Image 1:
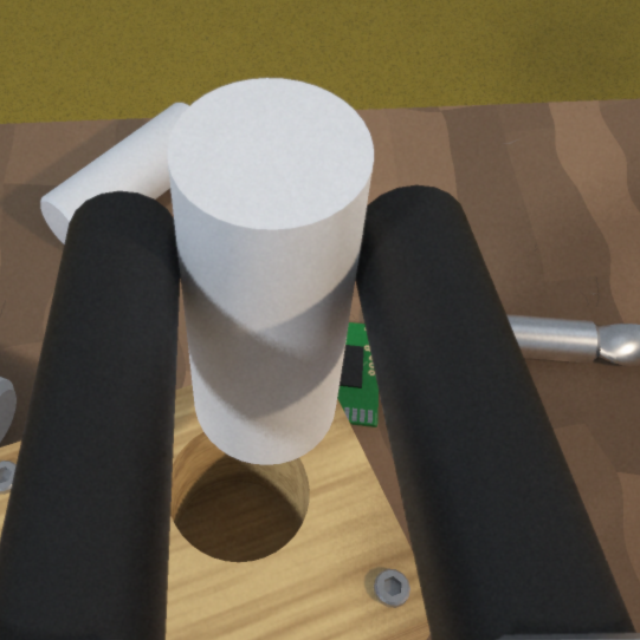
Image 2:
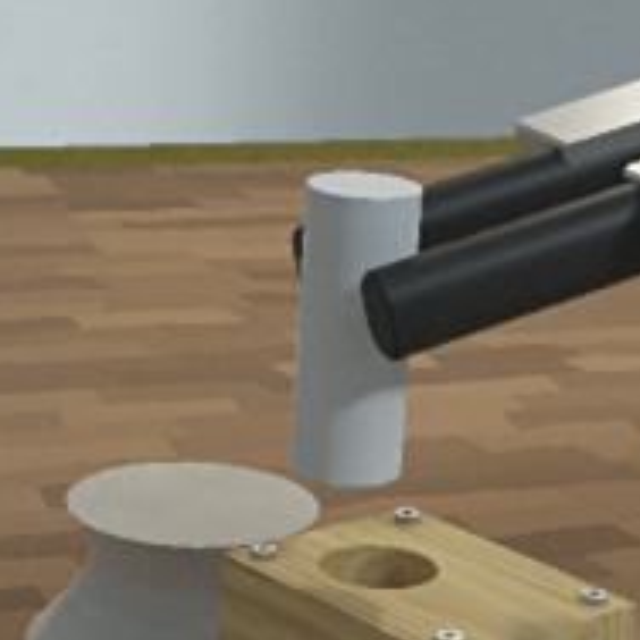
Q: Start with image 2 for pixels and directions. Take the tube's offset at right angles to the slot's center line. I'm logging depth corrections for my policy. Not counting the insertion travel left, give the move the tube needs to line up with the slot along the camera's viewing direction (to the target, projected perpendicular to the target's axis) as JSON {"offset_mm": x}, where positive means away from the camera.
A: {"offset_mm": -1.2}

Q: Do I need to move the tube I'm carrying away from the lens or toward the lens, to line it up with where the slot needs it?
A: I need to move it toward the lens.

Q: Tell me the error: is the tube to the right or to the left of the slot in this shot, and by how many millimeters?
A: To the left, 7.5 millimeters

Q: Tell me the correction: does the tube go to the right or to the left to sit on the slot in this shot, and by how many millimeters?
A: To the right, 7.5 millimeters
